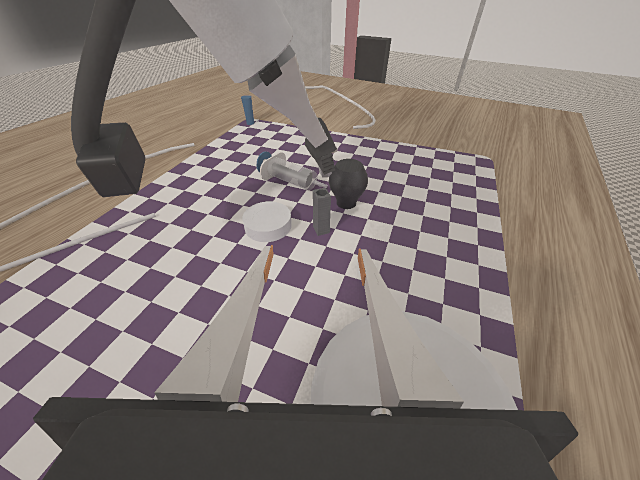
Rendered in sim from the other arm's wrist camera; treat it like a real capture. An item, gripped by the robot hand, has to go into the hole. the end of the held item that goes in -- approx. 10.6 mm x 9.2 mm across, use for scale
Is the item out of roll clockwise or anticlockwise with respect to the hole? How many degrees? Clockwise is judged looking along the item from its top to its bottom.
Unclear from this view: probably between 8 degrees clockwise and 27 degrees anticlockwise. I'd look again from closer, or from another side.
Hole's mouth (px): (321, 192)
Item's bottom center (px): (326, 173)
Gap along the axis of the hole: 14.9 mm
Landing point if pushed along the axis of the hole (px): (325, 188)
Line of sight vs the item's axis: 49 degrees
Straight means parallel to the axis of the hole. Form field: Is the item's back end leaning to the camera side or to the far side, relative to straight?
The back end leans 11° to the camera side.
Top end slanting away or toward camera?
toward
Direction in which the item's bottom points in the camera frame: [0.17, 0.57, 0.80]
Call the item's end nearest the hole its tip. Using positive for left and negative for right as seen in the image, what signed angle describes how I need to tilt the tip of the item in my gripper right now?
10°
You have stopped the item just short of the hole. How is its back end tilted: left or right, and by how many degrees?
Left, 10°
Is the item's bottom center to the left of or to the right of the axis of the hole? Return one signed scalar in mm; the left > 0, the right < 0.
-3.5
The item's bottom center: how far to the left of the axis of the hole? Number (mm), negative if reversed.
-3.5
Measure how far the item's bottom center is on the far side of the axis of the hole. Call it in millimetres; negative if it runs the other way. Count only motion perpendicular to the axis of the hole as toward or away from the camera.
7.0
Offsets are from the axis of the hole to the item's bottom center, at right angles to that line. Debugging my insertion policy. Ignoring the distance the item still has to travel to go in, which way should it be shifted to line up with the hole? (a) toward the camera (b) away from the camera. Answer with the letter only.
a
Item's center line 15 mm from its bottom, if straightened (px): (326, 158)
